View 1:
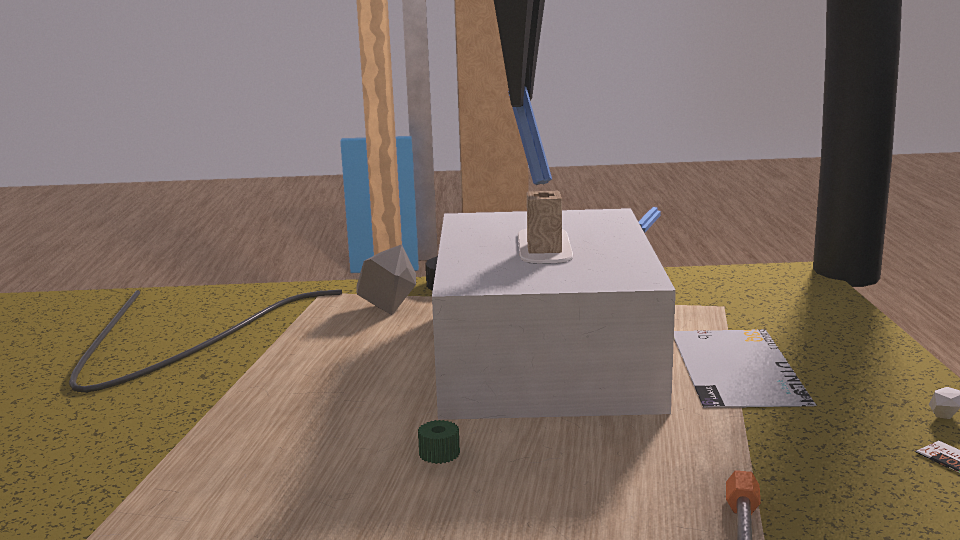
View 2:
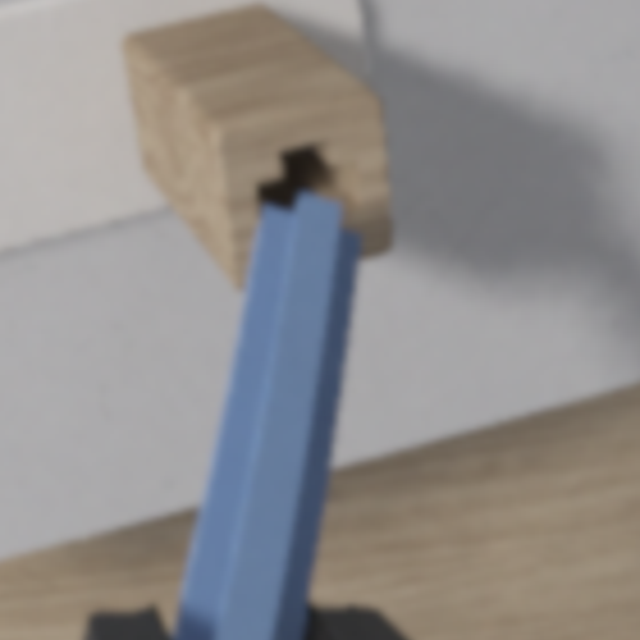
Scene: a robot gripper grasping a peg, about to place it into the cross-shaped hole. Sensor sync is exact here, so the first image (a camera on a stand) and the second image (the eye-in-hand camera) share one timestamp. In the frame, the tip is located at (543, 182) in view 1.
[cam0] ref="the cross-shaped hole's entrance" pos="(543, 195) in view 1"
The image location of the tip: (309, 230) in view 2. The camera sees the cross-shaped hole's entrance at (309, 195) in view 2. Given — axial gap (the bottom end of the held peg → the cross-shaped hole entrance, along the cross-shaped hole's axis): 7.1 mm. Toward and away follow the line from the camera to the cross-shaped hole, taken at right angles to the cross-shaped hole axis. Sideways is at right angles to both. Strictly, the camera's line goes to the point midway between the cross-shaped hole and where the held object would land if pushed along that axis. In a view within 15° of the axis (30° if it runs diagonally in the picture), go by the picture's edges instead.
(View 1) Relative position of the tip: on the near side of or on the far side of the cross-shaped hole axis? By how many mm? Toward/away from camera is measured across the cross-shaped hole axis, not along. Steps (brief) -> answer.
View 1: tip at (543, 182), cross-shaped hole at (543, 195)
View 2: tip at (309, 230), cross-shaped hole at (309, 195)
Let g be the gap along the axis, d the offset away from view 1's camera, and s the offset to the right in view 1
s ≈ -0.4 mm
In view 1 it looks 7.6 mm out along the axis: 0.97 g + 0.25 d = 7.6
In view 2 it looks 2.6 mm across the axis (down is positive): 0.79 d - 0.61 s = 2.6
Solving: g = 7.1 mm, d = 3.0 mm
Final answer: Far side, 3.0 mm
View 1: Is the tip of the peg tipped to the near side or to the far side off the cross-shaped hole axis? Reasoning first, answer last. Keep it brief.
If it were straight, the peg would be seen about 76° from end-on
It's seen about 105° from end-on
Its tail end leans 105 - 76 = 29° to the far side, so its tip points to the near side
Final answer: Near side
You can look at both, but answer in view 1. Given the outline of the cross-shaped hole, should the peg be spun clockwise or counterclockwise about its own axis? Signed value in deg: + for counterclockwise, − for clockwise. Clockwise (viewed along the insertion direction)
17
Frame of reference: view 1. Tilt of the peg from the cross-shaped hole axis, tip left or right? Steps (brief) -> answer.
Tip at (543, 182)
30 mm back along its center line: (530, 136)
If it were straight, that would be at (542, 133)
The difference has a component of 12.5 px left
At about 1.66 px/mm, that's 12.5 / 1.66 = 7.5 mm
Its tail end leans asin(7.5 / 30) = 14° that way, so its tip points right
Final answer: Right
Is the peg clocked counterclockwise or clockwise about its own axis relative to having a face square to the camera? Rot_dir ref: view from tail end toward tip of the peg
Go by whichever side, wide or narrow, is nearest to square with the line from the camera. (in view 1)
Clockwise
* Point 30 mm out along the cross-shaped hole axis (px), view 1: (543, 145)
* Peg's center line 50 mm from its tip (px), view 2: (241, 613)
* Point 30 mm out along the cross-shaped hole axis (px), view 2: (427, 322)
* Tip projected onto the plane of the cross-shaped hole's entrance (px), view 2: (284, 203)
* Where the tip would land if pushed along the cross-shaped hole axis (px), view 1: (543, 193)
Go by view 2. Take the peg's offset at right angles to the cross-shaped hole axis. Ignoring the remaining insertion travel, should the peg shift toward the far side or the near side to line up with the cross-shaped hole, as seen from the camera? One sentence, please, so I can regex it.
It should shift toward the far side.
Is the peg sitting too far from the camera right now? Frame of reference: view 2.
No
